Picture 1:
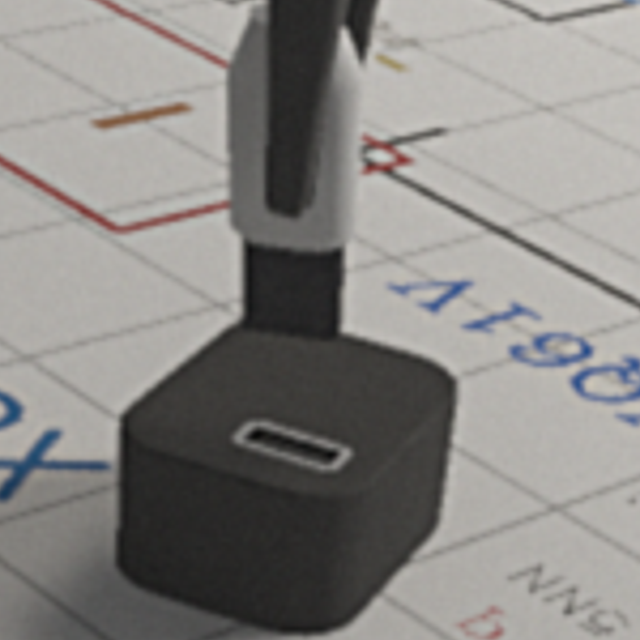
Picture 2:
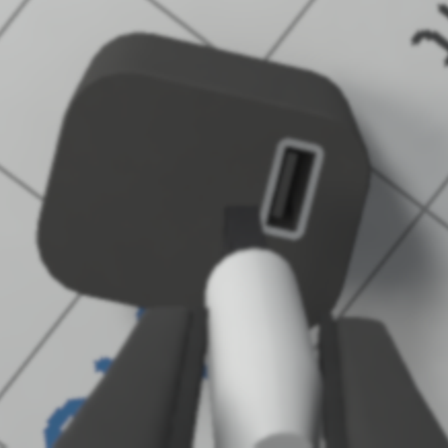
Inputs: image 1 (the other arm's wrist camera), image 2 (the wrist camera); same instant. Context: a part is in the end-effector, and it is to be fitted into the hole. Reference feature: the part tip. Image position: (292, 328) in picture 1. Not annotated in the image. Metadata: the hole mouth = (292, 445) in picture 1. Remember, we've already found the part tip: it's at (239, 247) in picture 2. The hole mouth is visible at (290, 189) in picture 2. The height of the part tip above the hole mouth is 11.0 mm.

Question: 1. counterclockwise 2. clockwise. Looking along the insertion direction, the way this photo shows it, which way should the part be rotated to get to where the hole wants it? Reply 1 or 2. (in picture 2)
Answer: 2
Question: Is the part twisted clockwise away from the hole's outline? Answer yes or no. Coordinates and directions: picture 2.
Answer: No
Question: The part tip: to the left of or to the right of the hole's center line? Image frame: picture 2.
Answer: Left
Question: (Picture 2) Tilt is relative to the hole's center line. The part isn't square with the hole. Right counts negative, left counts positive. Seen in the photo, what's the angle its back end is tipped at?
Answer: -4.9°
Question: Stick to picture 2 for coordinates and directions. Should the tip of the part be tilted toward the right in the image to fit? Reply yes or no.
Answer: yes
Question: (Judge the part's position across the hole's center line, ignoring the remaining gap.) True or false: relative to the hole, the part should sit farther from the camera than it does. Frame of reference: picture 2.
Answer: False
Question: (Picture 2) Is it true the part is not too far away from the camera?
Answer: No
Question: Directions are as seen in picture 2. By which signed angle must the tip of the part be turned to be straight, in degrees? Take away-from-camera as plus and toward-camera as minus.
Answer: +3.8°
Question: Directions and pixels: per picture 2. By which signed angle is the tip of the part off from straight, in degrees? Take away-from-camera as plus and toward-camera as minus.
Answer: -3.8°
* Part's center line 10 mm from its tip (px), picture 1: (293, 245)
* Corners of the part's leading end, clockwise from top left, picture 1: (249, 312), (343, 325), (336, 343), (240, 330)
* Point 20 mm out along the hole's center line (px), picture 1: (306, 279)
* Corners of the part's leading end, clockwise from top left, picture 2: (224, 204), (258, 203), (254, 290), (220, 291)
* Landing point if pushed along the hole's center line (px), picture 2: (238, 206)
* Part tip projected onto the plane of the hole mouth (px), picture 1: (285, 415)
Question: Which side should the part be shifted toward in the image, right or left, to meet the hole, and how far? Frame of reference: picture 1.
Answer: Right, 1.2 mm
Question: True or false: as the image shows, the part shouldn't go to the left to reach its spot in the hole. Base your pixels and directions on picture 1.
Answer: True
